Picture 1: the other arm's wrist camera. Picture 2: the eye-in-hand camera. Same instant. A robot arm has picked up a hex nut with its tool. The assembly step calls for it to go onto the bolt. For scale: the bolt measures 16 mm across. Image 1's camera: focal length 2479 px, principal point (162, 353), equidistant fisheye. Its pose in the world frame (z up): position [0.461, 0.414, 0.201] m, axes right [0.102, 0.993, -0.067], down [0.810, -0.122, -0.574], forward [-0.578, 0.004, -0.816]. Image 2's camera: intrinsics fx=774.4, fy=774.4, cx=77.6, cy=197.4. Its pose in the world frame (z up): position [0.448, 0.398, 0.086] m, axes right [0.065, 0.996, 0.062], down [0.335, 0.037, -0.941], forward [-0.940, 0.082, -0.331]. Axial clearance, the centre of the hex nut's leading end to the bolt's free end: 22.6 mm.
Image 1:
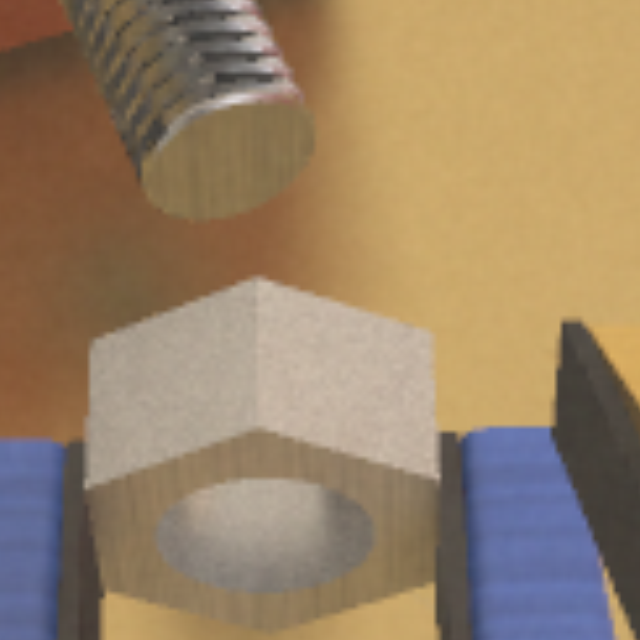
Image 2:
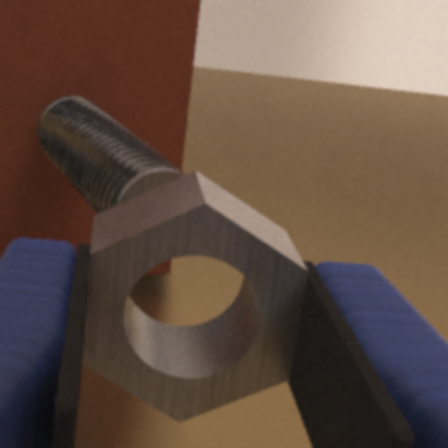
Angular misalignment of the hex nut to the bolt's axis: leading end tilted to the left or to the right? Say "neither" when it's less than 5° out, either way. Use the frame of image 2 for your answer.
Right
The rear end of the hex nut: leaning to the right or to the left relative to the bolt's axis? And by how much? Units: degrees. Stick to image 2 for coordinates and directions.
Left, 19°
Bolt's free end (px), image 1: (232, 161)
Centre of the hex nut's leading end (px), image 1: (264, 389)
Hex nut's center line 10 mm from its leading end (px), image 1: (265, 497)
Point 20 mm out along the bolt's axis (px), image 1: (316, 343)
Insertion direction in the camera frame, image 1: [-0.31, -0.76, 0.56]
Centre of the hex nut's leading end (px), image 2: (183, 272)
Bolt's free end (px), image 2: (158, 212)
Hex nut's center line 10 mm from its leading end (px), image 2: (189, 305)
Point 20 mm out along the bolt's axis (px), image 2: (210, 261)
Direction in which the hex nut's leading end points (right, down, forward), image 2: [0.05, -0.32, 0.95]
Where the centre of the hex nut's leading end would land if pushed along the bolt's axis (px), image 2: (127, 214)
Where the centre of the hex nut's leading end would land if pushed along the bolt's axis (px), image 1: (171, 180)
